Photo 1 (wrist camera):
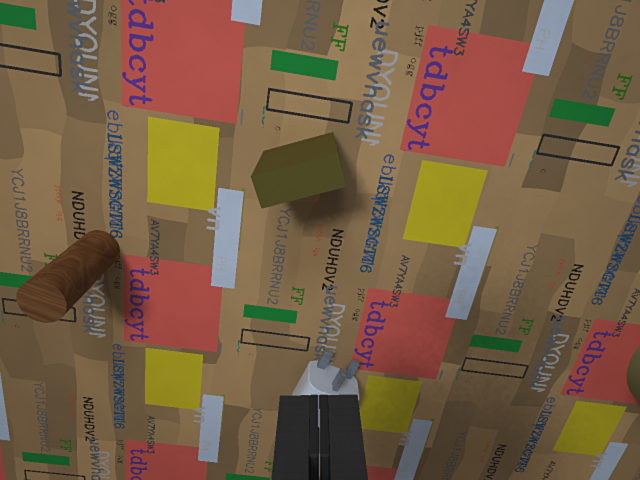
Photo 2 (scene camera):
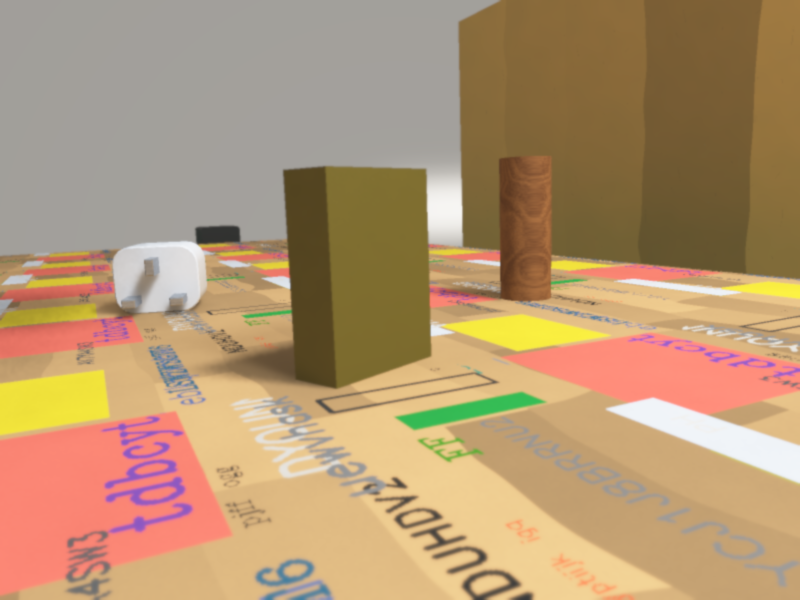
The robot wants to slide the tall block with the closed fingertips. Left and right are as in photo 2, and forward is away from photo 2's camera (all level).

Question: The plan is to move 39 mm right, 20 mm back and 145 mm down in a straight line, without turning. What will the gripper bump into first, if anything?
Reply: The tall block
